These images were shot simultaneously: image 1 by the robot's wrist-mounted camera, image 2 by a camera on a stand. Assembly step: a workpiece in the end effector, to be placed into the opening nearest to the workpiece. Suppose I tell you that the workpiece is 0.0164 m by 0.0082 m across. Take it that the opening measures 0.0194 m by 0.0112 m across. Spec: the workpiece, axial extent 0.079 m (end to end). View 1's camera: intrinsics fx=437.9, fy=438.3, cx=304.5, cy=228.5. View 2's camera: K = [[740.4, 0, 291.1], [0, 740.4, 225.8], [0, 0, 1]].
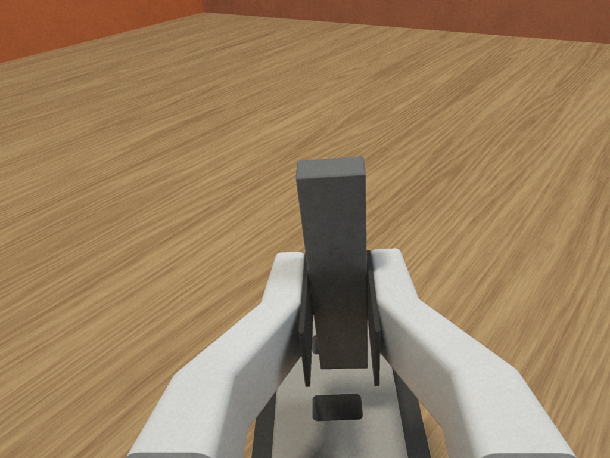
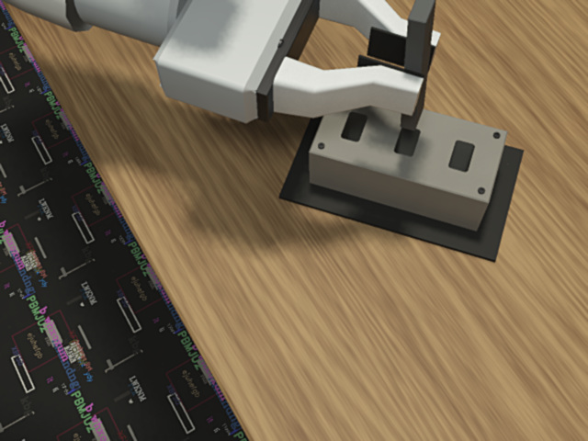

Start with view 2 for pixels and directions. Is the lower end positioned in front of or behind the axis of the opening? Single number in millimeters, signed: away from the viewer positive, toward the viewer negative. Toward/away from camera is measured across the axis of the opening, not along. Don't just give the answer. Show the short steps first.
View 2: lower end at (412, 117), opening at (407, 141)
View 1: lower end at (343, 359), opening at (337, 407)
Let g be the gap along the axis, d the offset away from view 2's camera, and s the offset to the right in view 2
s ≈ 0.1 mm
In view 2 it looks 12.7 mm out along the axis: 0.55 g + 0.84 d = 12.7
In view 1 it looks 3.5 mm across the axis (right is positive): -1.0 d - 0.1 s = 3.5
Solving: g = 28.5 mm, d = -3.5 mm
Final answer: -3.5
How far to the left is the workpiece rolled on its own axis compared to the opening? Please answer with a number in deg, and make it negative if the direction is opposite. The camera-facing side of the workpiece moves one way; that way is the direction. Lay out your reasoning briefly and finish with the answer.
Across its lower end, its midline runs from (404, 115) to (419, 119)
Matched to the opening, that would run from (404, 115) to (419, 118)
So it's rolled about 2° to the left
Final answer: +2
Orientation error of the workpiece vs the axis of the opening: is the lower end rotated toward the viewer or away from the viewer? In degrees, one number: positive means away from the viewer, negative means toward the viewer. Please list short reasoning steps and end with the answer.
If it were straight, the workpiece would be seen about 35° from end-on
It's seen about 37° from end-on
Its top leans 37 - 35 = 2° away from the viewer, so its lower end points toward the viewer
Final answer: -2
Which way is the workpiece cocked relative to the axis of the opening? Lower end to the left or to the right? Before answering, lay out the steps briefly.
Lower end at (412, 117)
50 mm back along its center line: (418, 52)
If it were straight, that would be at (424, 55)
The difference has a component of 6.5 px to the left
At about 2.16 px/mm, that's 6.5 / 2.16 = 3.0 mm
Its top leans asin(3.0 / 50) = 3° that way, so its lower end points to the right
Final answer: Right
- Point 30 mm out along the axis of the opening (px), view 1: (333, 358)
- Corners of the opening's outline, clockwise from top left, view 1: (312, 395), (360, 393), (363, 419), (312, 421)
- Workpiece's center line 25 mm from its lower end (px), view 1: (340, 313)
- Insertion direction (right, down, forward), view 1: [0.08, 0.81, 0.58]
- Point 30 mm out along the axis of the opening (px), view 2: (413, 110)
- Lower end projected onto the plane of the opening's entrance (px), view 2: (406, 146)
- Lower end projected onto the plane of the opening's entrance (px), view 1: (345, 405)
